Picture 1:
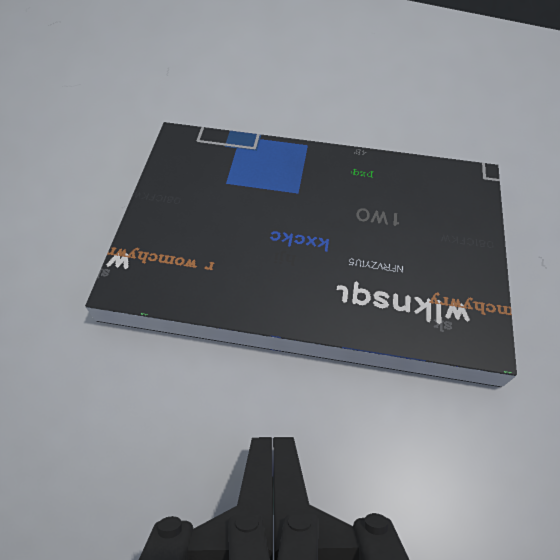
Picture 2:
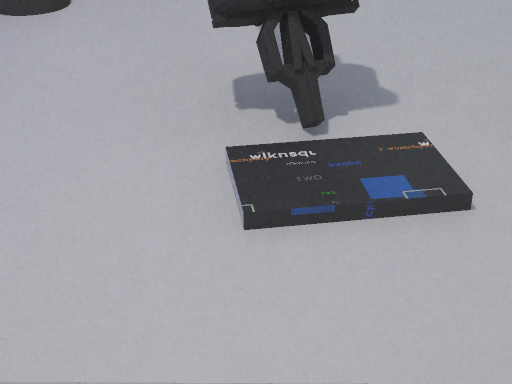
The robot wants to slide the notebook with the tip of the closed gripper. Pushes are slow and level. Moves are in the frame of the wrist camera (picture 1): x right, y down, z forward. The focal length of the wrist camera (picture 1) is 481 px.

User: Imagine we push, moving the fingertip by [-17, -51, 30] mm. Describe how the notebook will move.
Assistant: It slides, and turns clockwise by about 15° (seen from above).
